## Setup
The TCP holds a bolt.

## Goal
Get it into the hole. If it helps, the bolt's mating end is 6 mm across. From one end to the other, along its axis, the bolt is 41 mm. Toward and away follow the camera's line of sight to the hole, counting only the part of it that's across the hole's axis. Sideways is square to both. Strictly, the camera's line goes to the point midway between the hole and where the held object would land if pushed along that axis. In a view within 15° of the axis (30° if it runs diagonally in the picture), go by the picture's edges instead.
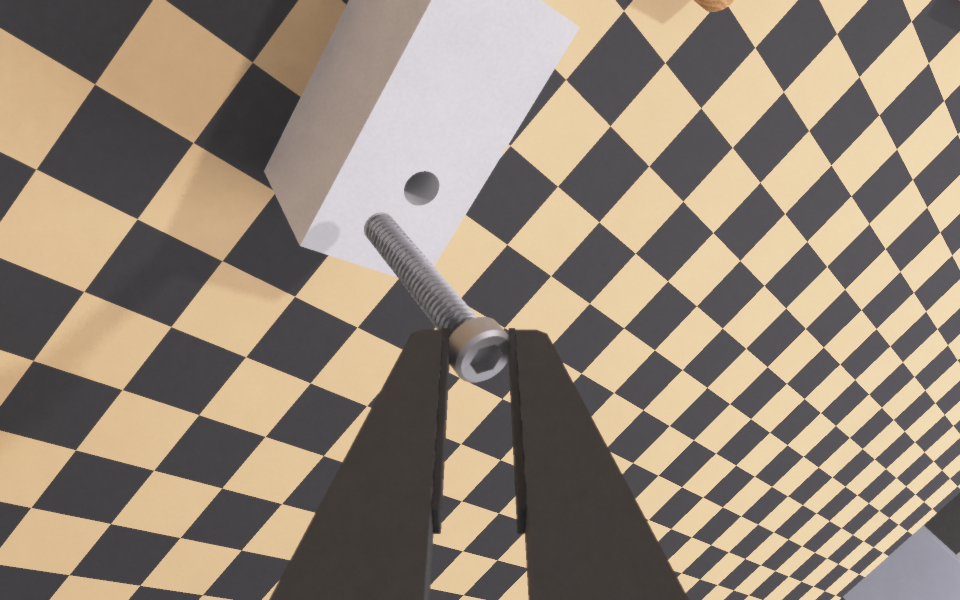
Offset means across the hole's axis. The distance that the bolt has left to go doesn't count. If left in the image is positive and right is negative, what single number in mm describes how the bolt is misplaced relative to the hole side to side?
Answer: +10.7 mm
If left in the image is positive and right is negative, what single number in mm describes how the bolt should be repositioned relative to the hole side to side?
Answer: -10.7 mm
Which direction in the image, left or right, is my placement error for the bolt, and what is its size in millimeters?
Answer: Left, 10.7 mm
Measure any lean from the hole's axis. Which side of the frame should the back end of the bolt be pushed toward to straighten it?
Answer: Left
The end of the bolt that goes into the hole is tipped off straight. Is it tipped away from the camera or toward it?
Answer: toward
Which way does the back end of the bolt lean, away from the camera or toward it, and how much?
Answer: Away from the camera, 2 degrees.
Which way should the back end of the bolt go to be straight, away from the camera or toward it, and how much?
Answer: Toward the camera, 2 degrees.
